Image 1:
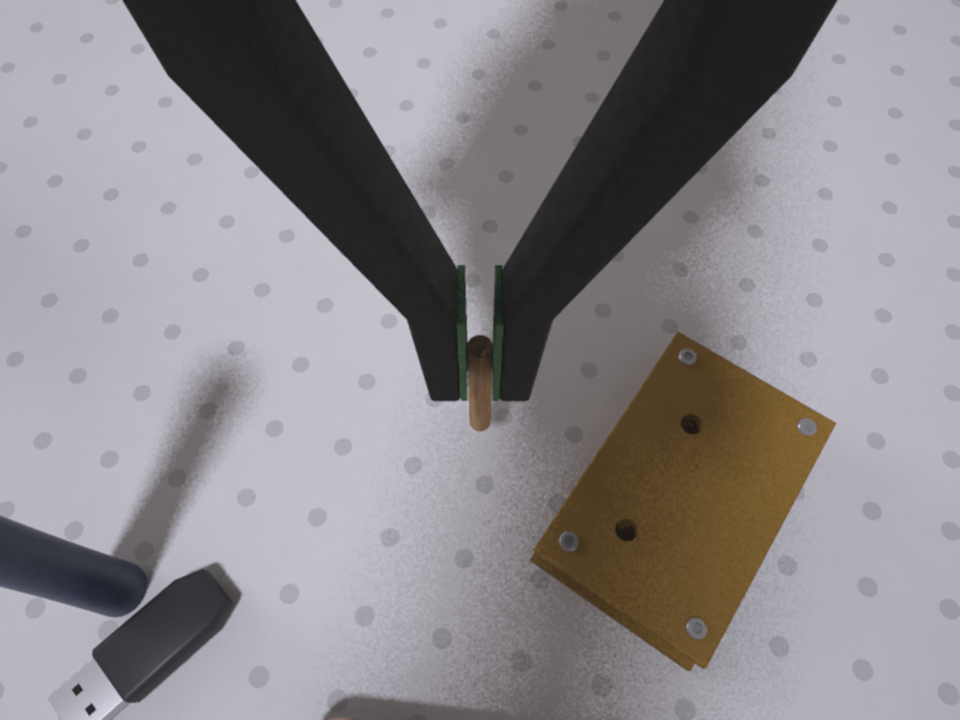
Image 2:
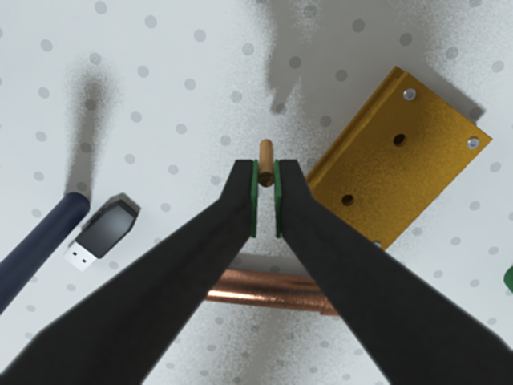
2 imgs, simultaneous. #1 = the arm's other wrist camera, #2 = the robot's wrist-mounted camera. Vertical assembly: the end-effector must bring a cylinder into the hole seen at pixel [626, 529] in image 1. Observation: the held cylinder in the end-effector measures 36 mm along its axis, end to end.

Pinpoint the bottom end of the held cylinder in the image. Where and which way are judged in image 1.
(480, 421)

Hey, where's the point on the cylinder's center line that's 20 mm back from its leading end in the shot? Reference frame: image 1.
(480, 384)

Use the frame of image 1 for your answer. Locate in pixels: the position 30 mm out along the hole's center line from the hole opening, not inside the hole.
(655, 495)

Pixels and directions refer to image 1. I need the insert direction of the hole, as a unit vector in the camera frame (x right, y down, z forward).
[0.00, 0.42, 0.91]

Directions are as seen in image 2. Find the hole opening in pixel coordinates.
(348, 200)

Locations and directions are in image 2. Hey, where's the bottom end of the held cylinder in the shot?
(266, 145)

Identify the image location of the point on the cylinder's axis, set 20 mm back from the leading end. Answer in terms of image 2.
(266, 162)

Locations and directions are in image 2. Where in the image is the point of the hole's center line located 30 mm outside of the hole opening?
(363, 239)

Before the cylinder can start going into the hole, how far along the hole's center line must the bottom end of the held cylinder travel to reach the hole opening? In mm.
3.9 mm

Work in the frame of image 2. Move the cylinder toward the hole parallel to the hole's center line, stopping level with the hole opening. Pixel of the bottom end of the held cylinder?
(266, 142)

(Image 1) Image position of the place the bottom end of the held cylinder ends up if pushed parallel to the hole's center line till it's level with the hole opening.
(480, 427)

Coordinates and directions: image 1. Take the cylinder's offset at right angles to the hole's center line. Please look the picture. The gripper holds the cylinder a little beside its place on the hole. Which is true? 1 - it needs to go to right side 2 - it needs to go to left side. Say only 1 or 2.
1

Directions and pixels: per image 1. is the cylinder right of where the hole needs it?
no

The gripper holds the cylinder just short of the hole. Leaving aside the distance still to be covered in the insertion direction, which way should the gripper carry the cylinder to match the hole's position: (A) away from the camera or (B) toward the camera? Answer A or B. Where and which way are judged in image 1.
B

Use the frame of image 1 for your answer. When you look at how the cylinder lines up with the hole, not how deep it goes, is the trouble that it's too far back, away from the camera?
Yes

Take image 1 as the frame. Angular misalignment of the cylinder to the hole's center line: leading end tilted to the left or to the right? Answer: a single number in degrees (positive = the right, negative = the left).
1

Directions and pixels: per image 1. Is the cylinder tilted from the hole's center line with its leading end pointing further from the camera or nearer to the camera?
nearer

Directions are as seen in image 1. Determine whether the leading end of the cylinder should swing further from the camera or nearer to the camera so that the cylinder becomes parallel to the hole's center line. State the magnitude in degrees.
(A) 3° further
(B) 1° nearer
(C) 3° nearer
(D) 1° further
A

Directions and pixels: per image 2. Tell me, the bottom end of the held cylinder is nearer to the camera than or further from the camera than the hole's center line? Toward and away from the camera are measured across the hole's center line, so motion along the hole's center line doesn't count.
nearer

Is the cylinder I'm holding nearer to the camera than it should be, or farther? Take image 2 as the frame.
It's nearer than it should be.
